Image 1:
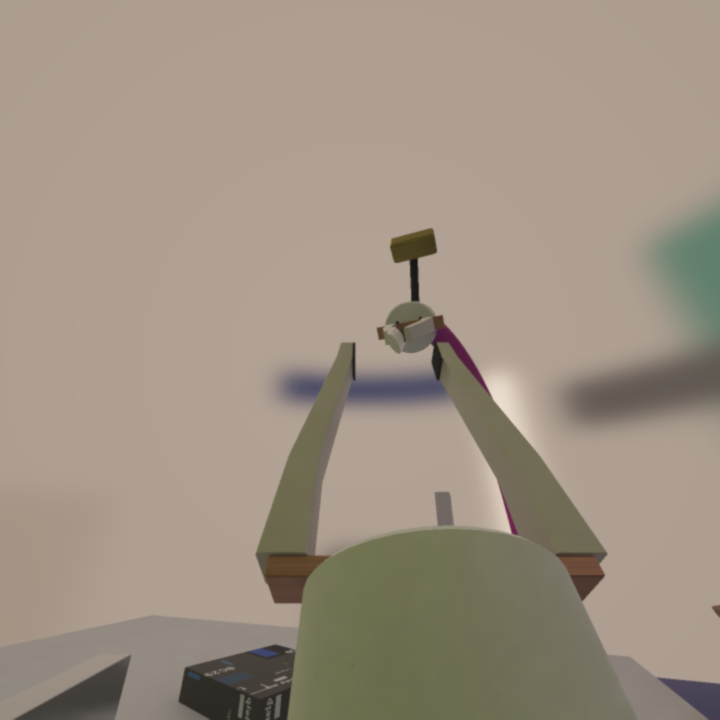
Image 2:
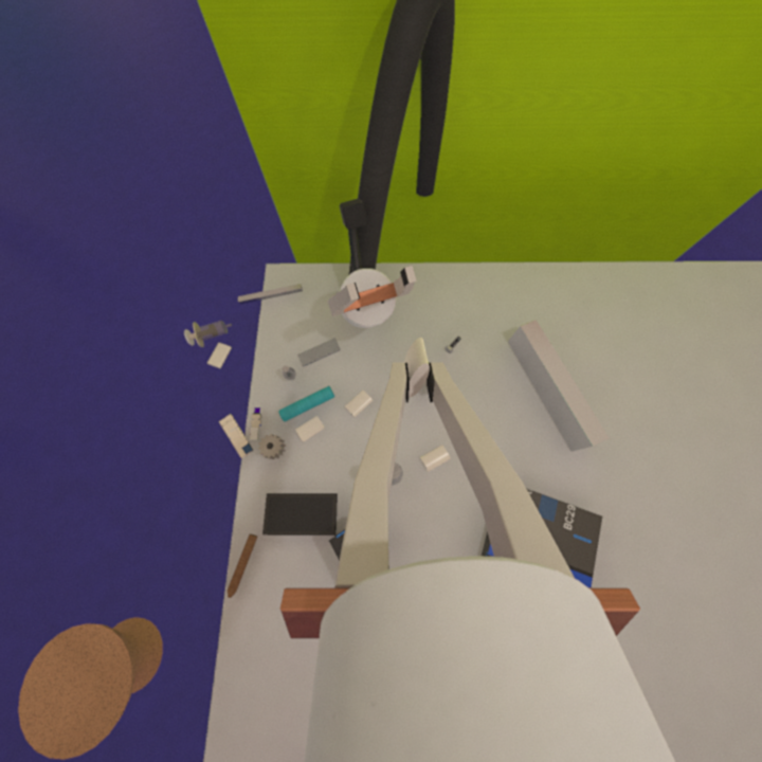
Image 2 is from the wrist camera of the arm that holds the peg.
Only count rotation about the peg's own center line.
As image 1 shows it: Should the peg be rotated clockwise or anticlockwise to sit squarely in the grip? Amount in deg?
22° clockwise
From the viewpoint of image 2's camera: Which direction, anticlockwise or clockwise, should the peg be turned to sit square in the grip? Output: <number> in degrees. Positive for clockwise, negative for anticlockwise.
-22
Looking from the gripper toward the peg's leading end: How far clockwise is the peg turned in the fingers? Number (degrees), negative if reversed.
22
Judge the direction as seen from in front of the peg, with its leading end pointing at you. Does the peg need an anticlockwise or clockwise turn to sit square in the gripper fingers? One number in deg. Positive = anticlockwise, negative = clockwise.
-22
